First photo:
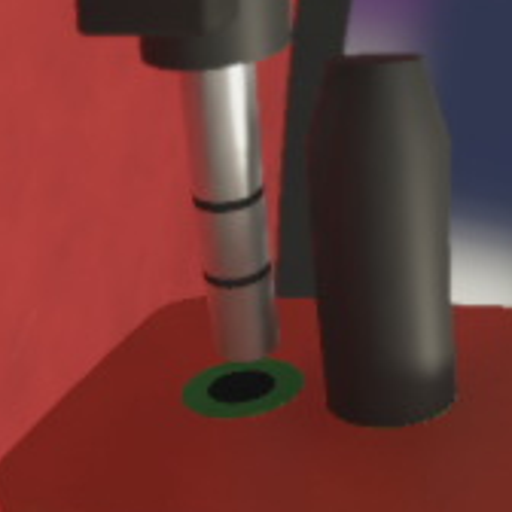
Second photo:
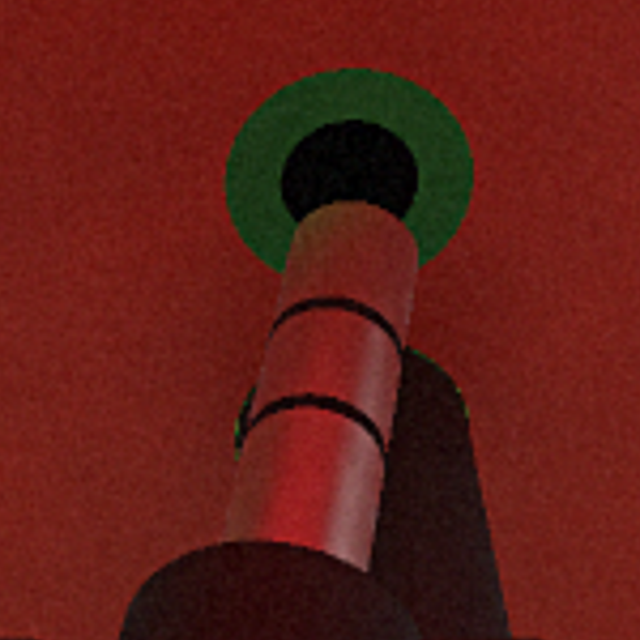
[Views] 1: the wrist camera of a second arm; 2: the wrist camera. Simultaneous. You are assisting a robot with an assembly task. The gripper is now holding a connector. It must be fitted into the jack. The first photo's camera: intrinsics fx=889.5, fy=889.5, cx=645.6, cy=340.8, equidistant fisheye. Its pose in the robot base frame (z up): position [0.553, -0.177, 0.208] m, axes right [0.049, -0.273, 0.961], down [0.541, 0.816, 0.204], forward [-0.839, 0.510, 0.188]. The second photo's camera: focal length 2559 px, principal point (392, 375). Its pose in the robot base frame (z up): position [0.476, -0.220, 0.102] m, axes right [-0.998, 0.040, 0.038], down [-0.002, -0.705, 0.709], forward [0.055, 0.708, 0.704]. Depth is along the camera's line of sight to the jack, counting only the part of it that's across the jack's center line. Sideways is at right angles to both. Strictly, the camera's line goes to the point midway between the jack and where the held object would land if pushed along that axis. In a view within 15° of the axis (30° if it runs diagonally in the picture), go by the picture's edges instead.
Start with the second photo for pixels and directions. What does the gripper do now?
Swing the connector's rear end 11 degrees right and 3 degrees toward the camera, pivoting on its tip. Move the connector 1.4 mm toward the camera. Then guide it straight in.
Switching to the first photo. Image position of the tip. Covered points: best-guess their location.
(248, 349)
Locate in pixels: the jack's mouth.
(241, 386)
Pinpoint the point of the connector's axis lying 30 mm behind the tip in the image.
(215, 45)
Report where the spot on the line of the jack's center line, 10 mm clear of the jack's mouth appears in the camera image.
(227, 291)
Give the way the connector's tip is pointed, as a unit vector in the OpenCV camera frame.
[-0.13, 0.81, 0.58]
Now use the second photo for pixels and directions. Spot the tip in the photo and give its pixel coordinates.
(356, 245)
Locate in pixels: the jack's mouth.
(349, 181)
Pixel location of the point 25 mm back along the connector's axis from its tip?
(289, 576)
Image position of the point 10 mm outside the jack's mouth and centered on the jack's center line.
(365, 281)
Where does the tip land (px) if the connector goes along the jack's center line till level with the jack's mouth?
(350, 206)
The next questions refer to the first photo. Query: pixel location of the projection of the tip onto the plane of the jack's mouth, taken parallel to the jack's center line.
(254, 387)
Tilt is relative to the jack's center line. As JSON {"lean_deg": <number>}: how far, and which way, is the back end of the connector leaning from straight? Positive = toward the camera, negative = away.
{"lean_deg": 12}
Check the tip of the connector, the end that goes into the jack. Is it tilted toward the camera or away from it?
Away from it
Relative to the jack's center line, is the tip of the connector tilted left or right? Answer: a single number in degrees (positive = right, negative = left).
1
